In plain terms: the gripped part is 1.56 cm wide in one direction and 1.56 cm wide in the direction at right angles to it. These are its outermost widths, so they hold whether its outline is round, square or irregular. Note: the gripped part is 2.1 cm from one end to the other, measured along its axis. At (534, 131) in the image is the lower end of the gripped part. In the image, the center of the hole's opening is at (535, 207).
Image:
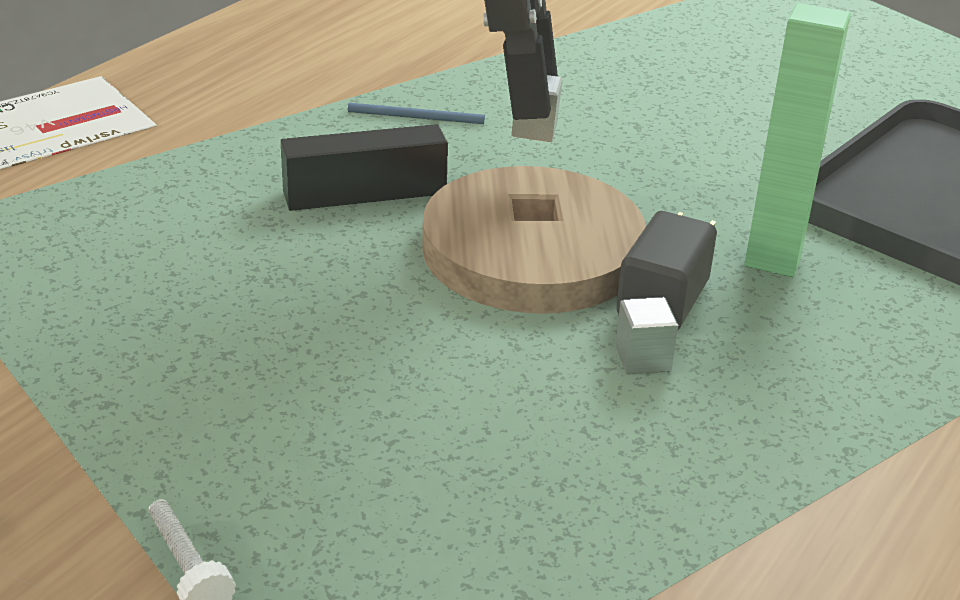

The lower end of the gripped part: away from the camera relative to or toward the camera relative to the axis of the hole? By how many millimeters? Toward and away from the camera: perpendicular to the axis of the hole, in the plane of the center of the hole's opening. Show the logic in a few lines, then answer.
Lower end at (534, 131), hole at (535, 207)
Gap along the axis ≈ 22.4 mm
Pushed straight in, it lands at (530, 182)
Its miss has a component of 24.4 px away from the camera
Scale that way ≈ 1.32 px/mm
Offset = 24.4 / 1.32 = 18.5 mm
Answer: Away, 18.5 mm
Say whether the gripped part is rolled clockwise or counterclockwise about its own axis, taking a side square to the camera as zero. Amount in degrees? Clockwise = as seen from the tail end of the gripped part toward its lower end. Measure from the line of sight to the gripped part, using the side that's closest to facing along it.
Clockwise, 5 deg
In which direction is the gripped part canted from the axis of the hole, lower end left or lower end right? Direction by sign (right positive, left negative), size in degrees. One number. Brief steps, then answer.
Lower end at (534, 131)
10 mm back along its center line: (536, 107)
If it were straight, that would be at (535, 107)
The difference has a component of 1.1 px right
At about 2.66 px/mm, that's 1.1 / 2.66 = 0.4 mm
Its tail end leans asin(0.4 / 10) = 2° that way, so its lower end points left
Answer: -2
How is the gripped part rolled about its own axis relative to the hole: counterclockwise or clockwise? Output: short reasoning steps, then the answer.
Across its lower end, its midline runs from (516, 128) to (552, 134)
Matched to the hole, that would run from (516, 130) to (552, 132)
So it's rolled about 13° clockwise
Answer: Clockwise
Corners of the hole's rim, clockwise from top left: (511, 195), (555, 196), (559, 219), (514, 218)
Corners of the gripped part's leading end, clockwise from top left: (518, 120), (554, 126), (549, 142), (513, 136)
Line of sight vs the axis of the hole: 59 deg
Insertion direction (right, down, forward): [-0.04, 0.82, 0.57]
